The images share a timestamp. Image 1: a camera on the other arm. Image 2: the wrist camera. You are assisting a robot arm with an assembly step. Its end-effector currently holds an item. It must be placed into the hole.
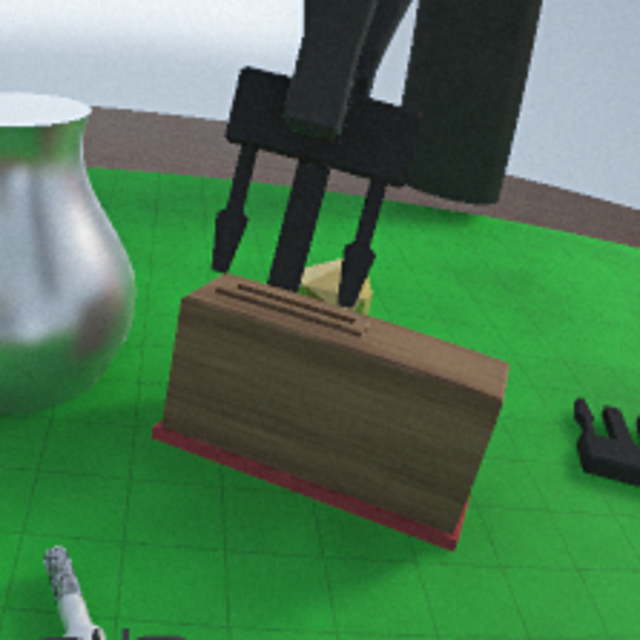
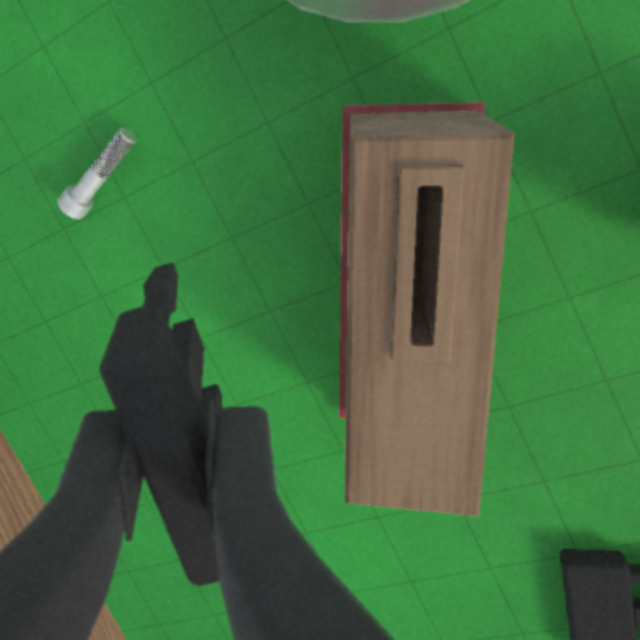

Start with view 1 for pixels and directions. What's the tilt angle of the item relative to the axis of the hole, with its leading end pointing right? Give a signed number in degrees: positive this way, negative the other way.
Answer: -3
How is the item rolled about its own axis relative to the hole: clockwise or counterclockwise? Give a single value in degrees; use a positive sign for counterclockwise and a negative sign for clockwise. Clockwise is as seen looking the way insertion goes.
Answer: 15
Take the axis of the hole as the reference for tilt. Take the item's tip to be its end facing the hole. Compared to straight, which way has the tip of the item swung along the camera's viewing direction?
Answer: Toward the camera
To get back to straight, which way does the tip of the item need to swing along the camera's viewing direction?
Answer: Away from the camera
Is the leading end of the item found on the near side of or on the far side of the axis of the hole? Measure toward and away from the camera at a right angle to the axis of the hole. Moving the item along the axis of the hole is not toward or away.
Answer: Near side
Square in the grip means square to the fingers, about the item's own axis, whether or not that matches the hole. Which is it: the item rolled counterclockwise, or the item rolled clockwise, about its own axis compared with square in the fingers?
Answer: Counterclockwise
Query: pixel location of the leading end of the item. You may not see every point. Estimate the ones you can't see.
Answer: [282, 288]
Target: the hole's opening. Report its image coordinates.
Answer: [294, 303]
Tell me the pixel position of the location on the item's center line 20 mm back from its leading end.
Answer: [306, 194]
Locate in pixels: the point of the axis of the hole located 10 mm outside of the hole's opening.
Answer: [301, 267]
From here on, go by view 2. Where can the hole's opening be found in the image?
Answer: [426, 269]
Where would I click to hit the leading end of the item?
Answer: [188, 334]
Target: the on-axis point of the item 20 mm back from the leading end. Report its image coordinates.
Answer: [182, 389]
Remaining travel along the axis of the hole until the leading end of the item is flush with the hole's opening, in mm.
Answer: 18 mm
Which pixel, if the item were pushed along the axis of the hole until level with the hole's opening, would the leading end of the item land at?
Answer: [207, 299]
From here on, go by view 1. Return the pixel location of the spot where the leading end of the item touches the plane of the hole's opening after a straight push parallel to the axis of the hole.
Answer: [266, 365]
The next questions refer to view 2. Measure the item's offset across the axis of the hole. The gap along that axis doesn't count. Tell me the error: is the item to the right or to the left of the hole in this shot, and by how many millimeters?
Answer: To the left, 43 millimeters
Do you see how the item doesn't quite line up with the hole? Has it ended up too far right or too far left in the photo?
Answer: It's ended up too far left.
